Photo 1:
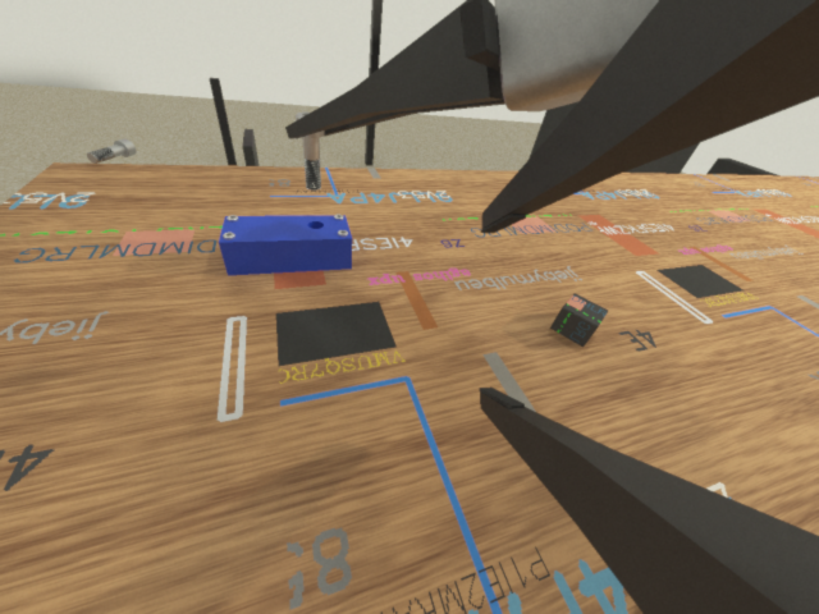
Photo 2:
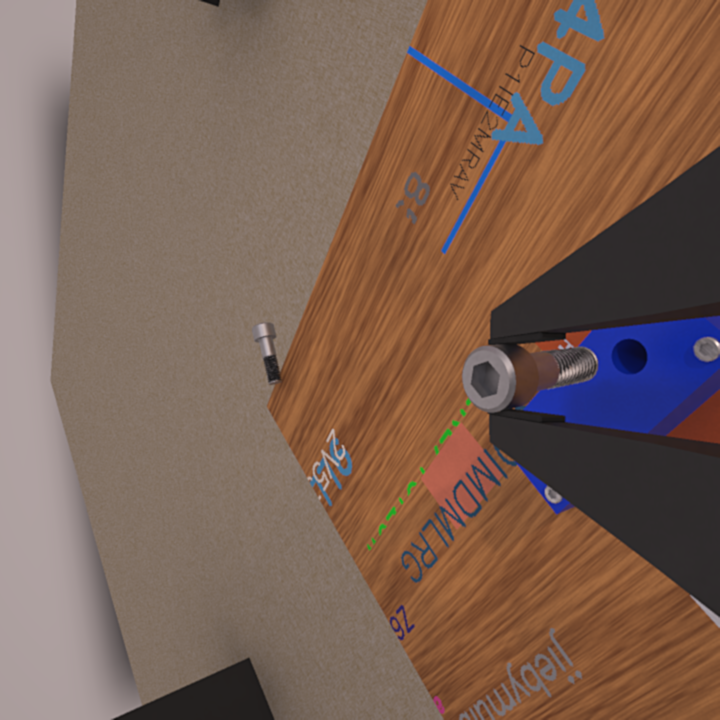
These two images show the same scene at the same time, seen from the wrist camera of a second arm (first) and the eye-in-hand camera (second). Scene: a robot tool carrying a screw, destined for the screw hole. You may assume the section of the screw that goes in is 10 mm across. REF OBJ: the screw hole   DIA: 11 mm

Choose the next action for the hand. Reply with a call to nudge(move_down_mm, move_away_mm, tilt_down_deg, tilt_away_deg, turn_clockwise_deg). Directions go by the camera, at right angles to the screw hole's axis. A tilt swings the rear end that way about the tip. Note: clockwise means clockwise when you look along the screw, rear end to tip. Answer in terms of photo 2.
nudge(0.0, 0.0, 0, 0, 0)
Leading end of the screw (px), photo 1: (313, 187)
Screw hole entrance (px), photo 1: (315, 225)
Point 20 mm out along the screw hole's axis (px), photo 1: (314, 197)
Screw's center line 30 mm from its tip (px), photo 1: (310, 137)
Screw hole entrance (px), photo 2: (629, 356)
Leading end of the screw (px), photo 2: (582, 364)
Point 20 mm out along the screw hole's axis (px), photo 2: (594, 362)
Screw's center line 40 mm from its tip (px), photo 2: (489, 379)
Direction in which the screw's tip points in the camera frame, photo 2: [0.78, -0.09, 0.61]
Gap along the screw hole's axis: 26.6 mm
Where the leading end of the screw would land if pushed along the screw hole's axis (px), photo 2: (629, 356)
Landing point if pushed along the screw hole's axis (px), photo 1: (315, 225)
